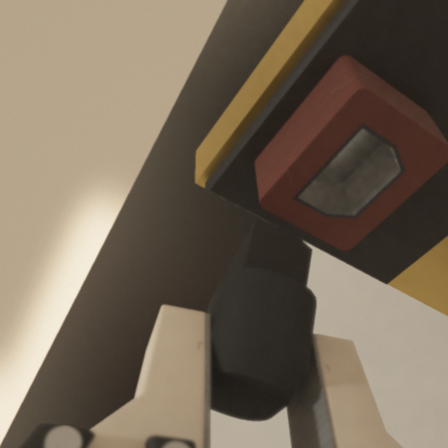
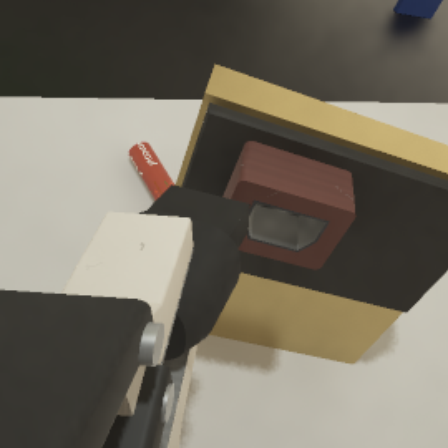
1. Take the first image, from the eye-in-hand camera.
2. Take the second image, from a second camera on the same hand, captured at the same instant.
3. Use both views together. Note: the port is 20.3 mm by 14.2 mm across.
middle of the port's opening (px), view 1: [353, 179]
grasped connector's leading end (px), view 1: [270, 254]
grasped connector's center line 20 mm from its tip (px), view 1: [253, 334]
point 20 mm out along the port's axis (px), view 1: [376, 240]
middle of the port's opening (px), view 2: [282, 228]
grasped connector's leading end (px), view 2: [210, 216]
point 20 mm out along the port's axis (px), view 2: [278, 292]
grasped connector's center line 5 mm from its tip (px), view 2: [201, 229]
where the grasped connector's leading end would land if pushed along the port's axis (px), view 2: [216, 190]
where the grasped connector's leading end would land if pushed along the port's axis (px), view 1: [266, 228]

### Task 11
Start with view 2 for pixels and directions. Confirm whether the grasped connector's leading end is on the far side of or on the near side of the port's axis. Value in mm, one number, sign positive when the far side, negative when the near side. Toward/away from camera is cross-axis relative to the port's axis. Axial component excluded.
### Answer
-11.7

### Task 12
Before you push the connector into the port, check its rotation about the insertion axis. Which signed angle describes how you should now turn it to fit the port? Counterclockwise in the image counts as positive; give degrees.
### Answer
-17°

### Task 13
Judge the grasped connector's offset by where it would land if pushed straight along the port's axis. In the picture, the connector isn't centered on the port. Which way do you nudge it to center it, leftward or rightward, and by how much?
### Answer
Rightward, 19.1 mm

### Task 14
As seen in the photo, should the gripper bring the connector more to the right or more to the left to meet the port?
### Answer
It should bring it more to the right.

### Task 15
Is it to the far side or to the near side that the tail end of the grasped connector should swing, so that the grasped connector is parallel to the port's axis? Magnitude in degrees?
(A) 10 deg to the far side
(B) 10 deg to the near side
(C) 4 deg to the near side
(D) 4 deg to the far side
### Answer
A

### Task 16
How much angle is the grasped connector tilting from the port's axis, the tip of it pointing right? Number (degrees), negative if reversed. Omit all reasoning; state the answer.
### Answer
15

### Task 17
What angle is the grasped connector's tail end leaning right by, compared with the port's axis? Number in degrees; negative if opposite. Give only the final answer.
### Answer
-15

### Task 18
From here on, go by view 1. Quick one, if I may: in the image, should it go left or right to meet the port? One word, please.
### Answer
right

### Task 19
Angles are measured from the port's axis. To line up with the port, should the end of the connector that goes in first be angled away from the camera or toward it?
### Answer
away

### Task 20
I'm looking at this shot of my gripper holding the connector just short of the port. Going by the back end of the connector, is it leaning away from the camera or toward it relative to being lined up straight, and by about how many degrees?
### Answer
Away from the camera, 6°
